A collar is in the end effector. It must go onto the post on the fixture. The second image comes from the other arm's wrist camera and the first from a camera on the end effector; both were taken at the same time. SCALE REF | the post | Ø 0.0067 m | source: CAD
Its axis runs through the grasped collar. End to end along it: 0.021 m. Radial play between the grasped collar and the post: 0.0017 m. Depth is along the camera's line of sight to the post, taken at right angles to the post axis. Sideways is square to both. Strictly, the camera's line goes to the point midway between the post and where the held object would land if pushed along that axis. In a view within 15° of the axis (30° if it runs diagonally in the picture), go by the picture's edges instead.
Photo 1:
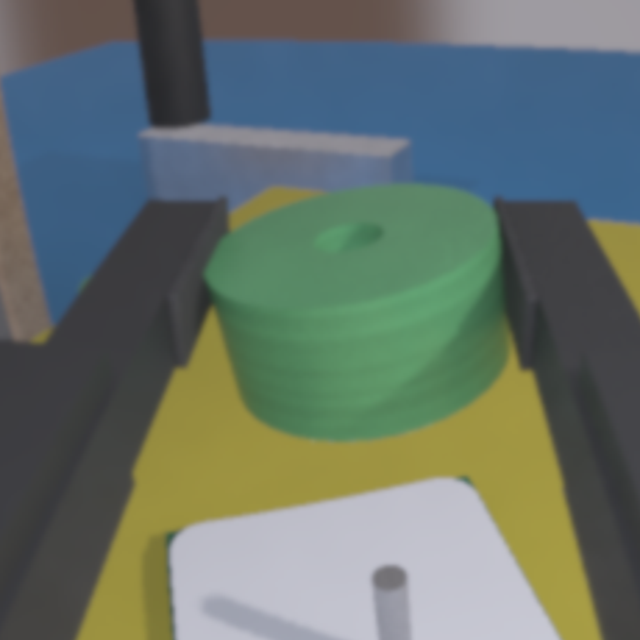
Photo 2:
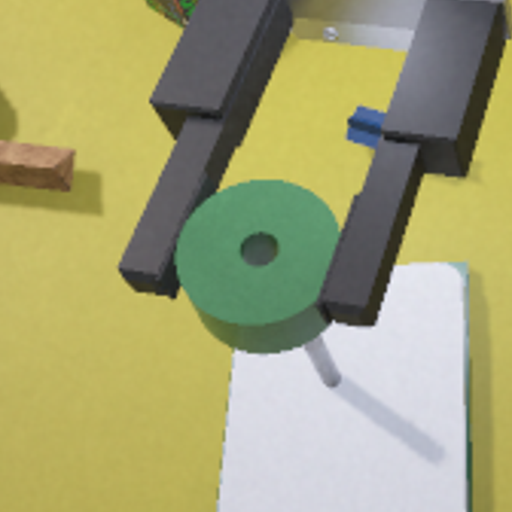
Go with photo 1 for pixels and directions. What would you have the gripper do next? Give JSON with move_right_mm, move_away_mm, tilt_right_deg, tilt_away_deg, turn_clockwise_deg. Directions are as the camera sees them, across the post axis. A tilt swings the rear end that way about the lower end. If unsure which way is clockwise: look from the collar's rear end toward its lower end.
{"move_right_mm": -0.3, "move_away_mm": -3.1, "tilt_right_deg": 6, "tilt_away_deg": -1, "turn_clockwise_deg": 0}
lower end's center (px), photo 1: (372, 358)
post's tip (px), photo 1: (389, 577)
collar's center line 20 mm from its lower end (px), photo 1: (349, 240)
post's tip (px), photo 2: (312, 341)
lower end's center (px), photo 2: (271, 282)
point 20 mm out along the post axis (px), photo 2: (297, 314)
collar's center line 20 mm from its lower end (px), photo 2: (259, 250)
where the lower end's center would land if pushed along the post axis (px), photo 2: (309, 350)
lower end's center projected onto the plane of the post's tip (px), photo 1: (390, 565)
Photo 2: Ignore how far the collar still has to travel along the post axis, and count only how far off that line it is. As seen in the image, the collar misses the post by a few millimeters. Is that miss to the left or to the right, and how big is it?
To the left, 2.2 mm
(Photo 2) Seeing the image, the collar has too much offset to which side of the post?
The left
